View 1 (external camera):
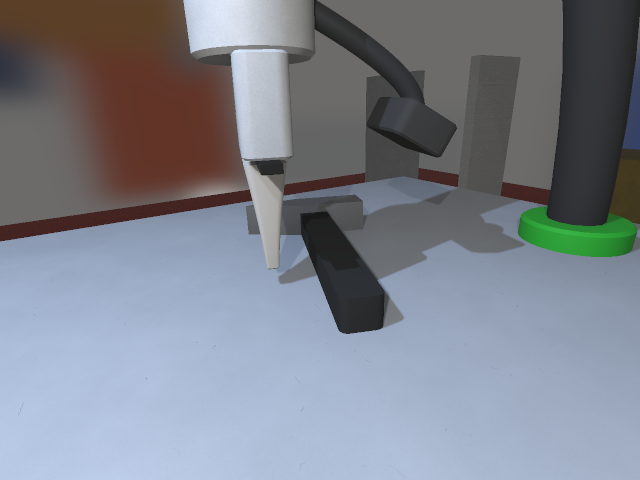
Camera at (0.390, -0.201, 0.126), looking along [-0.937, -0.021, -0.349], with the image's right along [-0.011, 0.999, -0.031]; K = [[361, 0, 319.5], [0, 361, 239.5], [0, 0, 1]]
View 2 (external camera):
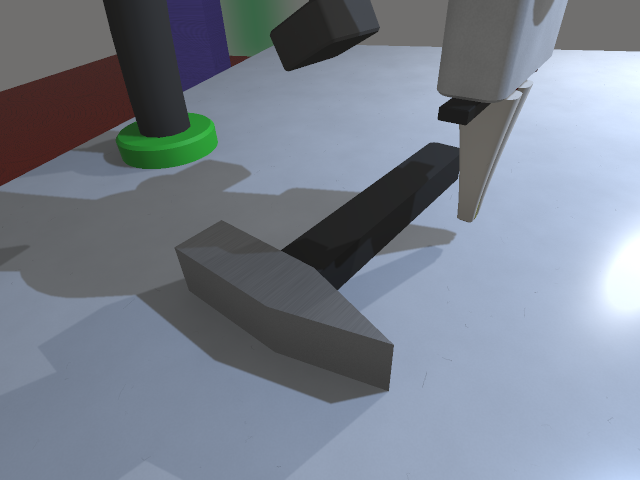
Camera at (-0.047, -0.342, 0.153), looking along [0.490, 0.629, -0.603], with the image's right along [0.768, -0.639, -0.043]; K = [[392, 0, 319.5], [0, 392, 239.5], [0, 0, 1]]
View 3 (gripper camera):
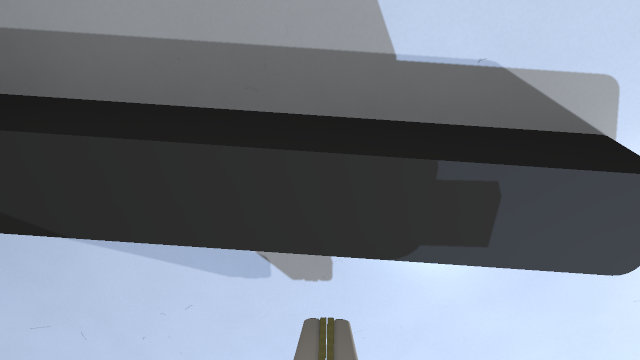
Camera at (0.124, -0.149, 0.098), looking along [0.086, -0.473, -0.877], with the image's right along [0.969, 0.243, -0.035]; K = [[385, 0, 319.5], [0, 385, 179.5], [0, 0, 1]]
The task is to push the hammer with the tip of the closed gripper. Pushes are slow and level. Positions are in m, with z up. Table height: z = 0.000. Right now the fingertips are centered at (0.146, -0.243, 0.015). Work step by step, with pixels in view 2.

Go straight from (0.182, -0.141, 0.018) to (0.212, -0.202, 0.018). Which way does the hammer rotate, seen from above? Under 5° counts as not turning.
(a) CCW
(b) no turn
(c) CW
Center of mass: (279, 282)
Path: (384, 147) to (472, 158)
Looking along the push, its line passes 0.171 m left of the center of mass.
Pushing on the left turns it clockwise.
Answer: c
